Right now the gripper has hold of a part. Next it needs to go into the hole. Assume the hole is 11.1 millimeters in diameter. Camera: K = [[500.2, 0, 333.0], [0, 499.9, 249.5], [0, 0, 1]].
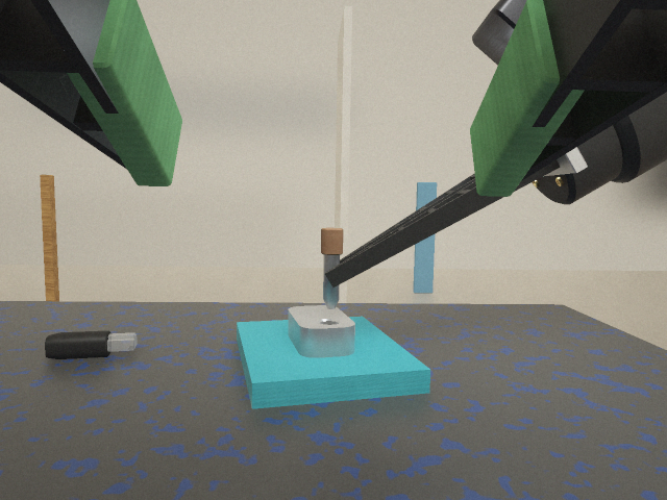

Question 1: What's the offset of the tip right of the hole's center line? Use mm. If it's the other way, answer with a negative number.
0.9

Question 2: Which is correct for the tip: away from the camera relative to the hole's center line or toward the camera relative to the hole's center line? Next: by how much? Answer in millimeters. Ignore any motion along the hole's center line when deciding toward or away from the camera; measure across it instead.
Hard to tell from this view: probably between 8.0 mm toward and 3.0 mm away. I'd look again from closer, or from another side.

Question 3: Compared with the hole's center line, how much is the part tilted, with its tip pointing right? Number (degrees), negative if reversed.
0

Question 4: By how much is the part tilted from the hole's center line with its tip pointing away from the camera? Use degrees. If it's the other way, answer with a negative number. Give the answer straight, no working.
0
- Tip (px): [331, 308]
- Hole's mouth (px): [329, 321]
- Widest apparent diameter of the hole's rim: 20 px
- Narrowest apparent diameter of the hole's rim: 5 px
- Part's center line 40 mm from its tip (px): [332, 237]
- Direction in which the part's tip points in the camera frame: [-0.02, 0.99, 0.11]
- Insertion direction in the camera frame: [-0.02, 0.99, 0.11]
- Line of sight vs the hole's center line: 75°
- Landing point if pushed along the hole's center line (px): [330, 321]
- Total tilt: 0°
